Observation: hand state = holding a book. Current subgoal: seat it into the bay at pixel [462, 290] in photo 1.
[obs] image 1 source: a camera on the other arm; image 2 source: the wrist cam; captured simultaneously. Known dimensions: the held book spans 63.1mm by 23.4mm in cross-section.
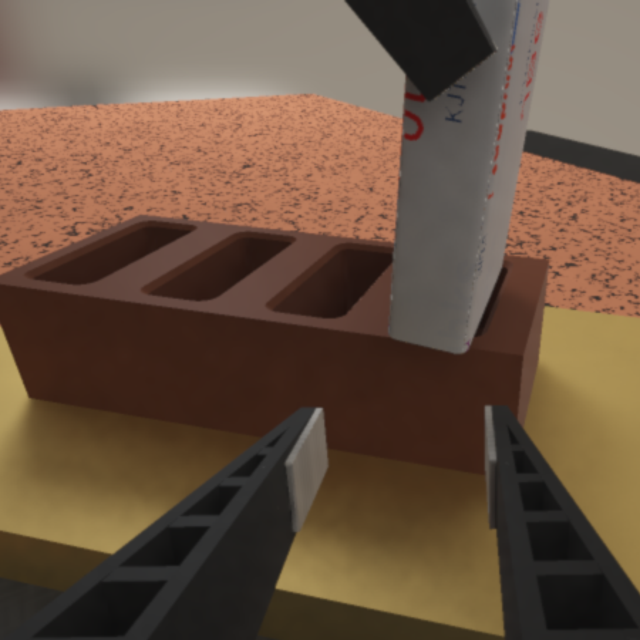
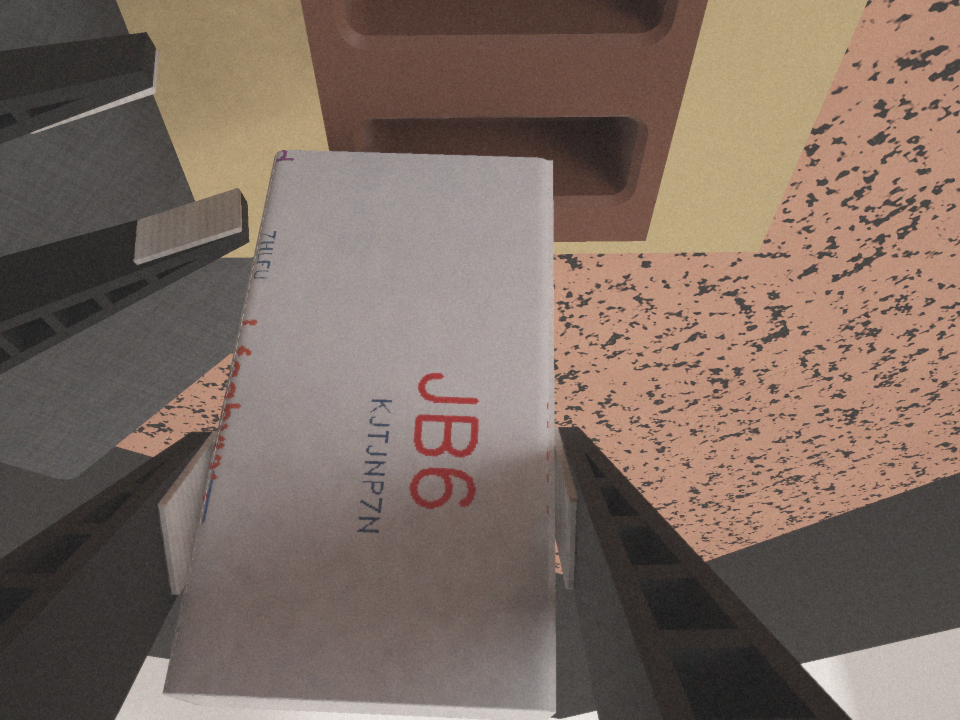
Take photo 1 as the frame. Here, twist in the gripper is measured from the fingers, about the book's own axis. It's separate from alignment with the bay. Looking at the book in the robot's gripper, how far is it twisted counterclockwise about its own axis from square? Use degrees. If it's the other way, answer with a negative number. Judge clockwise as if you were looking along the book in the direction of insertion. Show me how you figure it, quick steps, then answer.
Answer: Across its tip, its midline runs from (416, 287) to (486, 303)
Square in the fingers, that would run from (416, 287) to (486, 303)
So it's rolled about 0°
Answer: 0
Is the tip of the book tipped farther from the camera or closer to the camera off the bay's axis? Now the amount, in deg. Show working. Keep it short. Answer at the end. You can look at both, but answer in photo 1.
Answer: If it were straight, the book would be seen about 66° from end-on
It's seen about 61° from end-on
Its rear end leans 66 - 61 = 5° closer to the camera, so its tip points farther from the camera
Answer: farther, 5°
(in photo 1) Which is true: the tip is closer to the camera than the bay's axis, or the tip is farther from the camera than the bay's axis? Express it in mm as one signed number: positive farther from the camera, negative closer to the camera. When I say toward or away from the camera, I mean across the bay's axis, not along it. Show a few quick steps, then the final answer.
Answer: Photo 1: tip at (451, 295), bay at (462, 290)
Photo 2: tip at (415, 188), bay at (500, 164)
Let g be the gap along the axis, d the offset away from photo 1's camera, and s the offset to the right in photo 1
s ≈ -3.6 mm
In photo 1 it looks -1.8 mm out along the axis: 0.91 g + 0.41 d = -1.8
In photo 2 it looks -20.2 mm across the axis (right is positive): 0.99 d + 0.15 s = -20.2
Solving: g = 7.0 mm, d = -19.9 mm
Answer: -19.9
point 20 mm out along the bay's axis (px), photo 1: (464, 236)
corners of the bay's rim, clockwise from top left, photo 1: (449, 255), (510, 262), (478, 336), (401, 325)
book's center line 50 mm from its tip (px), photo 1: (472, 136)
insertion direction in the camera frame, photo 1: [-0.04, 0.86, 0.50]
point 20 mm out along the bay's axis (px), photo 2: (502, 225)
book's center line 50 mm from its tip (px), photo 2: (396, 376)
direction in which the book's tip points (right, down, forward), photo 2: [0.04, -0.88, 0.47]
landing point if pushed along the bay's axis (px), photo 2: (415, 167)
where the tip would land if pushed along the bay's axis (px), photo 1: (451, 314)
